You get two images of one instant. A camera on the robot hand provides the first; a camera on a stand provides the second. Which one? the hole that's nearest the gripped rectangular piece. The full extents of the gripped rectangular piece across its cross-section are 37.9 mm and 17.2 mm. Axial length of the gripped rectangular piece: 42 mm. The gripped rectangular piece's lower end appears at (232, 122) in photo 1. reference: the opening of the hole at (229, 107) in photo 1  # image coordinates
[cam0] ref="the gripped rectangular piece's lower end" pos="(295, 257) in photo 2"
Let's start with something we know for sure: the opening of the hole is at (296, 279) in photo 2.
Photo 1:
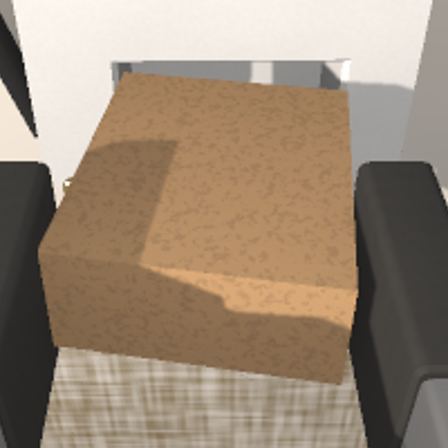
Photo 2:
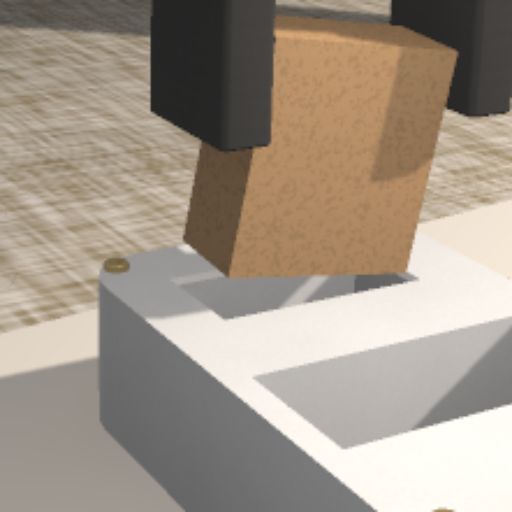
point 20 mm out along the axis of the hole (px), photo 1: (233, 186)
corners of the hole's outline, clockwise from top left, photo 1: (116, 66), (344, 64), (333, 146), (124, 147)
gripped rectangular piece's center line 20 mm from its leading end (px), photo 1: (216, 199)
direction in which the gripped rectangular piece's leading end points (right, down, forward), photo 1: [0.15, -0.51, 0.85]
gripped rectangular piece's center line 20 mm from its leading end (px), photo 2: (317, 152)
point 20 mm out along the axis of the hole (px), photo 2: (300, 174)
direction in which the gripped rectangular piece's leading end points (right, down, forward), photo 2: [-0.19, 0.94, 0.28]
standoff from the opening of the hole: 4 mm
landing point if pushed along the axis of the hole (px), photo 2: (294, 279)
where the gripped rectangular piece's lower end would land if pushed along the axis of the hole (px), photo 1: (231, 107)
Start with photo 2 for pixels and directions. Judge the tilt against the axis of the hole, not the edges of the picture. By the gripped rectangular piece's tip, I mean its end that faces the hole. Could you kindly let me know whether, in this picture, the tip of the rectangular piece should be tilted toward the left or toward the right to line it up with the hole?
The tip should be tilted toward the right.
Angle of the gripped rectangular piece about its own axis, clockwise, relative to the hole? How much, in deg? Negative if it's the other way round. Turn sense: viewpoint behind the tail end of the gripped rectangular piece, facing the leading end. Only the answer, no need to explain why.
0.4
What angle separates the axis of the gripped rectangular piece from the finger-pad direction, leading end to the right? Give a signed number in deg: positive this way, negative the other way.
-8.7
